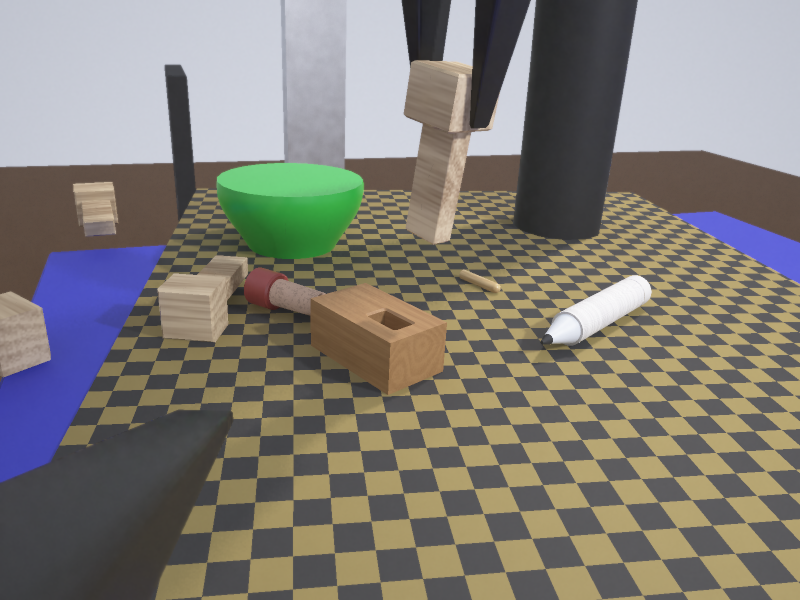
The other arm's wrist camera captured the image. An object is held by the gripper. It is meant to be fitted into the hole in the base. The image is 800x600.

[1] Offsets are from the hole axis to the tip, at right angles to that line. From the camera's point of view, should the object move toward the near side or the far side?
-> Toward the near side.
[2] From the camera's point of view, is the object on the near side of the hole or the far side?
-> The far side.
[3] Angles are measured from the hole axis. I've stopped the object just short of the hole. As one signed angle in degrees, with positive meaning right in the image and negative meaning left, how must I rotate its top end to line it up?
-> -6°
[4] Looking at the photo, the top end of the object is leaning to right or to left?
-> right
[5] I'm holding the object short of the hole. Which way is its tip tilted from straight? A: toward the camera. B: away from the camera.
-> B
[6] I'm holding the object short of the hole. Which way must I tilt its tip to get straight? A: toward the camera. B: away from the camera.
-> A
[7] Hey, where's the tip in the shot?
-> (427, 236)
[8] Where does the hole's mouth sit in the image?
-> (389, 318)
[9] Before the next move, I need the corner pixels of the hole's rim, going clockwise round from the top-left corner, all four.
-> (366, 314), (385, 308), (413, 322), (394, 329)
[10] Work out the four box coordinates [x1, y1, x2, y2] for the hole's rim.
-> [366, 308, 413, 329]
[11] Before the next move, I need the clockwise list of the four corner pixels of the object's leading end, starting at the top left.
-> (407, 230), (421, 227), (447, 241), (433, 244)
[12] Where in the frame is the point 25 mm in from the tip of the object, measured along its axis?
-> (436, 182)
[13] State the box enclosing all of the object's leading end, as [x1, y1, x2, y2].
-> [407, 227, 447, 244]
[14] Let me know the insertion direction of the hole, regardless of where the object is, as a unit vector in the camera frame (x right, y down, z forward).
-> [-0.05, 0.92, 0.40]
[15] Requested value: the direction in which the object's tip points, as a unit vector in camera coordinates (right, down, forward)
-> [-0.15, 0.88, 0.46]
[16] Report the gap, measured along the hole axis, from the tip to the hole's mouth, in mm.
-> 35
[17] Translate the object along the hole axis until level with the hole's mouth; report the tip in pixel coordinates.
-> (422, 307)
